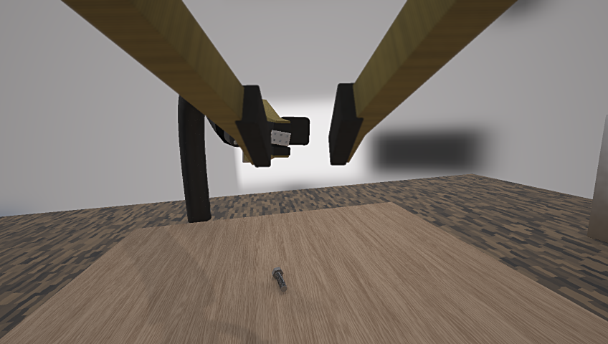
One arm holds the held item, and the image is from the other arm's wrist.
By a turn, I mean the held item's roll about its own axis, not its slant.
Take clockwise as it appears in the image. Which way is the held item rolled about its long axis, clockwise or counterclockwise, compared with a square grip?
clockwise
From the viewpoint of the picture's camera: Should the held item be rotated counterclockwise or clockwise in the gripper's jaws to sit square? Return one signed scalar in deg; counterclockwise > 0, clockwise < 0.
8.0
